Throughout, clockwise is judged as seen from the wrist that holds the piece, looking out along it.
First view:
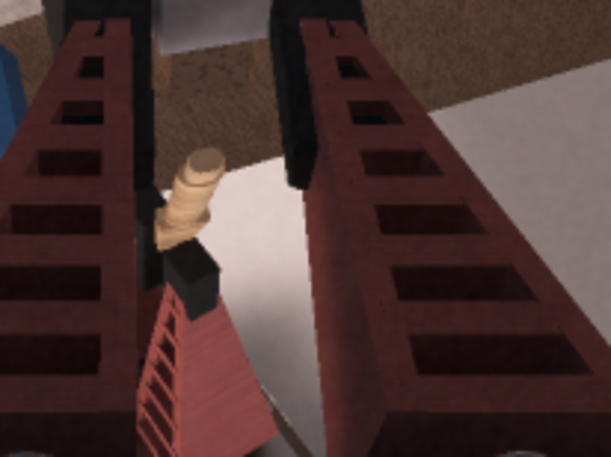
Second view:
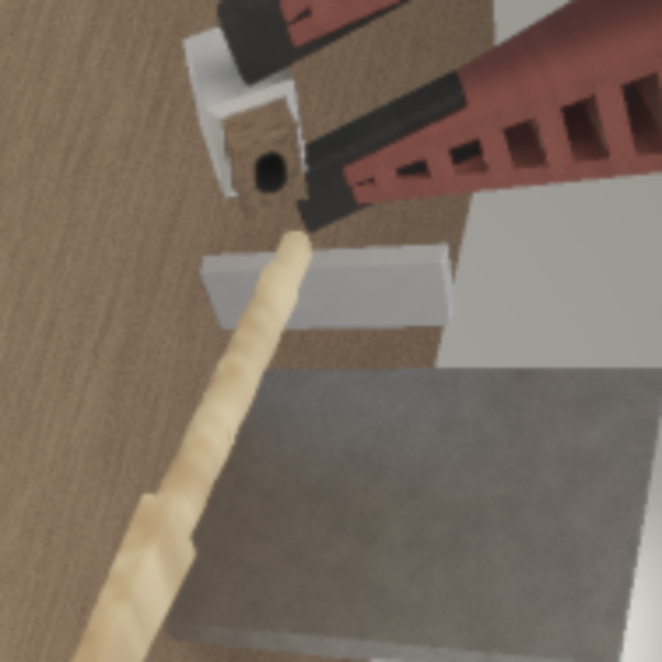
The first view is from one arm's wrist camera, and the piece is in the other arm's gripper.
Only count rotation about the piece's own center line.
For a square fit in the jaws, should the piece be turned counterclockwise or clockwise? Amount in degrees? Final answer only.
23° clockwise
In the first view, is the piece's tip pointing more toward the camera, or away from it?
toward
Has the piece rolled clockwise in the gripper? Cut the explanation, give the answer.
no
